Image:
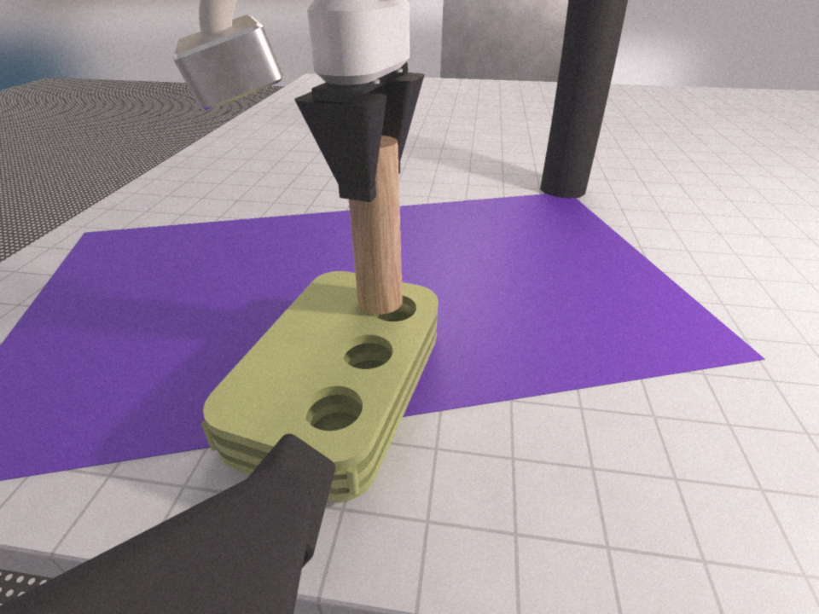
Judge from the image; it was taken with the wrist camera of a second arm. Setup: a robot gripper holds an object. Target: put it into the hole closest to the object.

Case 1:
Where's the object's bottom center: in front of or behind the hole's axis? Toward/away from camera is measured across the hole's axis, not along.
Behind

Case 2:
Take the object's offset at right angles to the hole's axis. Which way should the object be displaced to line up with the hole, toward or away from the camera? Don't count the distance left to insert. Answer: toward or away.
toward

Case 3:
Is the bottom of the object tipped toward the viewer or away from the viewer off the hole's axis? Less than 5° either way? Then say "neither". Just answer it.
neither

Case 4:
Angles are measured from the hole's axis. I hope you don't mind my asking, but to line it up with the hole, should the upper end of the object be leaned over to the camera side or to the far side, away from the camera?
Camera side

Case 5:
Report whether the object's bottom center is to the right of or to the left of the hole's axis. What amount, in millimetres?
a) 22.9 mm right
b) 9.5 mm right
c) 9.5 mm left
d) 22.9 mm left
c

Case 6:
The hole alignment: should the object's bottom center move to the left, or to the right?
Right
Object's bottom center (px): (380, 301)
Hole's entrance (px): (393, 307)
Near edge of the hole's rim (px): (394, 321)
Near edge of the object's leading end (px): (380, 314)
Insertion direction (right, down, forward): [0.00, 0.80, 0.60]
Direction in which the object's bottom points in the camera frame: [0.02, 0.84, 0.55]
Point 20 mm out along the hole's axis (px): (393, 283)
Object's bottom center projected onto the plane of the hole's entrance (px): (380, 303)
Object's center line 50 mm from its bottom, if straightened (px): (377, 239)
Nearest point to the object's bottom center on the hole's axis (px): (393, 306)
